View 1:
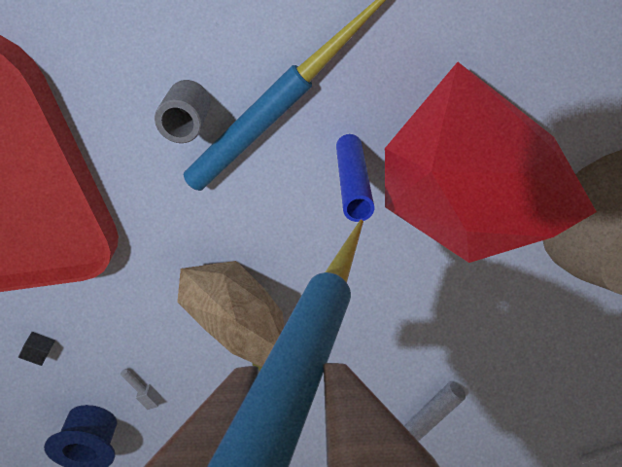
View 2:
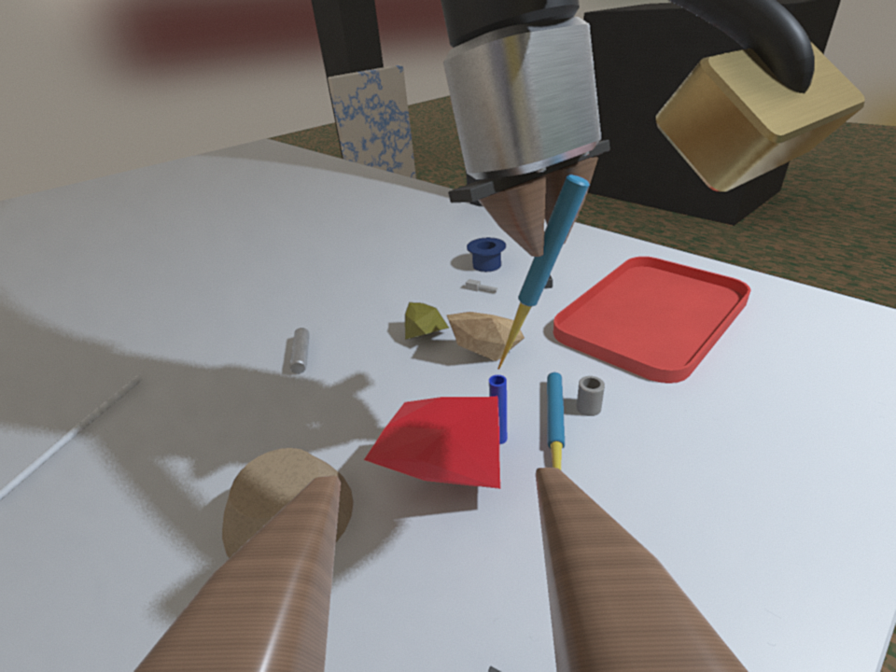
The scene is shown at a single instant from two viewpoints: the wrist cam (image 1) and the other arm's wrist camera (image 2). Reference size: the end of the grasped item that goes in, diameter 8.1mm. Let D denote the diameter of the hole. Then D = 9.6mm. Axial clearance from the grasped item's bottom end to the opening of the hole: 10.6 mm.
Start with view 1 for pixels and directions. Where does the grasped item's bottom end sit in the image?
(361,221)

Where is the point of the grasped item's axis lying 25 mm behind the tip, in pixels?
(349,248)

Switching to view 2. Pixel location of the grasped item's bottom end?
(498,368)

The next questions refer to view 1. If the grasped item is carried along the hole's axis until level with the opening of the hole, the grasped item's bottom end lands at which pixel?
(358,206)

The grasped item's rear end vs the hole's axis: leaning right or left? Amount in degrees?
12.5° left

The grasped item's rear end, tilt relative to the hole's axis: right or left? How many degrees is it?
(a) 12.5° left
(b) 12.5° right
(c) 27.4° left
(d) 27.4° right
a

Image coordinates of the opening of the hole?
(358,208)

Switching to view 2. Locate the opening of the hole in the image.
(497,380)

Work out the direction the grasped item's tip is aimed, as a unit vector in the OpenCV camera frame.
[-0.27, 0.78, 0.56]

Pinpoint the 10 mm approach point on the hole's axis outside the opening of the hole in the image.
(497,368)

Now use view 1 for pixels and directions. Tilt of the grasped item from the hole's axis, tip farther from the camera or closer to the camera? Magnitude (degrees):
15.1° farther

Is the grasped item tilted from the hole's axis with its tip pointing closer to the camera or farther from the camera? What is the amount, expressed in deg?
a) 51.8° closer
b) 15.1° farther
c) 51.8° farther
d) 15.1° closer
b

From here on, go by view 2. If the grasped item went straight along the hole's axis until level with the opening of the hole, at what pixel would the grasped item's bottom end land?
(498,381)

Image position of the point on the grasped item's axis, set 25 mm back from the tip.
(510,339)

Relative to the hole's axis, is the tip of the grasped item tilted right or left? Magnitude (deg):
19.5° left

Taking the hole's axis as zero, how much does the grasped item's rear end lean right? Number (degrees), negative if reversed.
19.5
